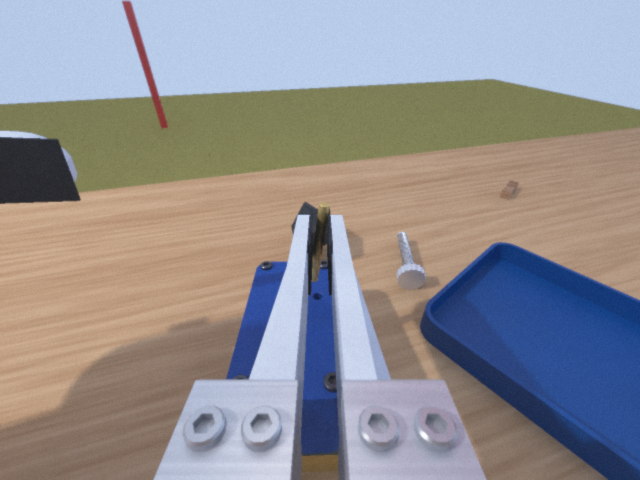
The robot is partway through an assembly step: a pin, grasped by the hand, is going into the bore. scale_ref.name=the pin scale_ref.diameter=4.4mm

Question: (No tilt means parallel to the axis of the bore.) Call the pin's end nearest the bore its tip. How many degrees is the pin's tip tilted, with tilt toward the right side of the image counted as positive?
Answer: -7.6°

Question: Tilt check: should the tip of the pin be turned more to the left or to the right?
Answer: right

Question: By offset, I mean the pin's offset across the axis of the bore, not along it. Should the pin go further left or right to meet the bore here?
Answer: right

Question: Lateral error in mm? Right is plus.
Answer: -2.1 mm
